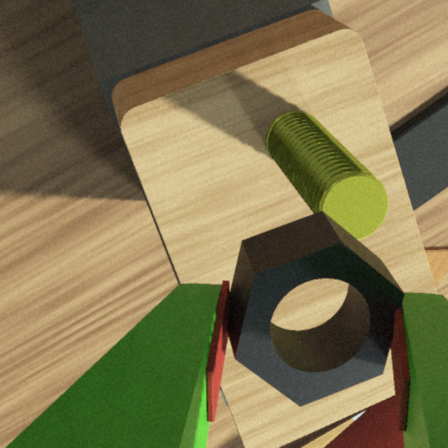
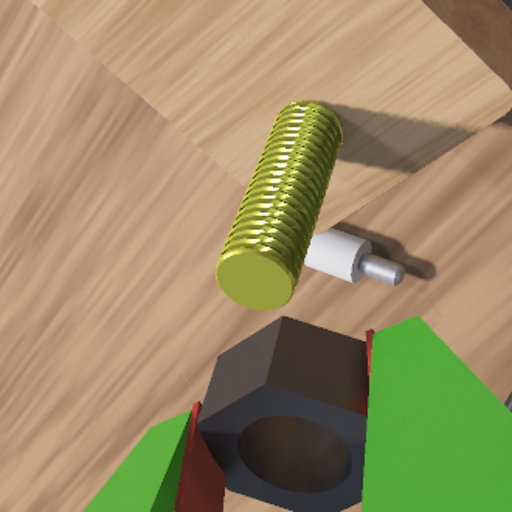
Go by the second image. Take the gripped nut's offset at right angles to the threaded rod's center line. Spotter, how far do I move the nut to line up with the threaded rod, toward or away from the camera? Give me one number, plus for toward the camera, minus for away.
-10.6 mm
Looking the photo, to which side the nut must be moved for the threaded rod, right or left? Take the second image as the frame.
Left
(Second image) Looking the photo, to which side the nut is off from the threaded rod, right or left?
Right
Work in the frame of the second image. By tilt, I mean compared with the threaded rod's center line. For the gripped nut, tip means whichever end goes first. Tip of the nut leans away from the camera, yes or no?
Yes
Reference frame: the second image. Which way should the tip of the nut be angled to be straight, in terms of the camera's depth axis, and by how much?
Toward the camera, 2°
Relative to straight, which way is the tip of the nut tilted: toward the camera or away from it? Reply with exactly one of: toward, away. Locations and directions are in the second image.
away
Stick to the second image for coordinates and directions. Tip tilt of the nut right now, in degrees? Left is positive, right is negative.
+2°
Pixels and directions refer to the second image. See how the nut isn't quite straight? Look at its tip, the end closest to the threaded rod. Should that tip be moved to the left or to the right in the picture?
Right
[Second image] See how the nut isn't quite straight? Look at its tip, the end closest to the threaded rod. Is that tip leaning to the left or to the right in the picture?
Left
